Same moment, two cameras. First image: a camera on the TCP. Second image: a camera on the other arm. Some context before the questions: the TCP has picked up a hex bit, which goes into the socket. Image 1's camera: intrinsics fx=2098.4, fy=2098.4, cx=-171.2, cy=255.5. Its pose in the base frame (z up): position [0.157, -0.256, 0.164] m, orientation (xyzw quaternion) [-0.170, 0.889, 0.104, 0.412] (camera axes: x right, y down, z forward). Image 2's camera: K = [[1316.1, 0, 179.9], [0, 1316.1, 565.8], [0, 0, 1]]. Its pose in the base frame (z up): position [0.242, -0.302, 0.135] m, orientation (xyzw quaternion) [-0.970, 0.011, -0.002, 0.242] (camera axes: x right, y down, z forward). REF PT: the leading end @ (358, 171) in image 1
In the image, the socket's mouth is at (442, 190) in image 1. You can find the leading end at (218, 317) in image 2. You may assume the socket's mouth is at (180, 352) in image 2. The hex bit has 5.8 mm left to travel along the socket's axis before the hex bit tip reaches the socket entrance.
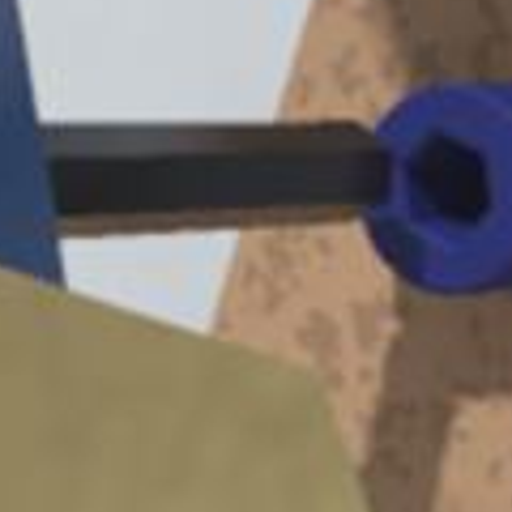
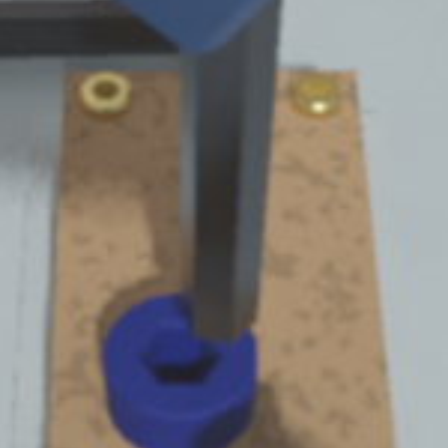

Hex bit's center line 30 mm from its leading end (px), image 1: (89, 180)
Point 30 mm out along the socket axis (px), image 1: (186, 201)
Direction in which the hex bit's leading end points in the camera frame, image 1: [0.77, -0.04, 0.64]
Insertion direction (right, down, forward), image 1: [0.77, -0.05, 0.64]
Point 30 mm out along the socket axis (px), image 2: (179, 134)
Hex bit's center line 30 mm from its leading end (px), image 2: (228, 79)
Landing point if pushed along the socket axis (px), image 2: (217, 352)
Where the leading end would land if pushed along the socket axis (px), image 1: (403, 170)
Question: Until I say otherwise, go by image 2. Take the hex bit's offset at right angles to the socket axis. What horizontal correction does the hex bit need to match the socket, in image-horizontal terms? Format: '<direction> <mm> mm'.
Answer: left 3.9 mm
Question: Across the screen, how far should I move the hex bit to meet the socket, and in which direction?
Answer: 3.9 mm to the left
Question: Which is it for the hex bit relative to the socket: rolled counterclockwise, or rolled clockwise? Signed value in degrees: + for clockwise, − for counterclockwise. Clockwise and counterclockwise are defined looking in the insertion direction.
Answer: +13.2
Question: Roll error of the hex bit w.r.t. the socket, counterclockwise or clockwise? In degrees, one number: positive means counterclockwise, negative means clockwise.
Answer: -13.2
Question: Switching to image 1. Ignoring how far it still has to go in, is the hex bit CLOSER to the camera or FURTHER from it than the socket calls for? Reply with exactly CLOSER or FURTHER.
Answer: FURTHER
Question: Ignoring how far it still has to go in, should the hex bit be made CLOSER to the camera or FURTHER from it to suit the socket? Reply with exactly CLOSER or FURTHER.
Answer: CLOSER
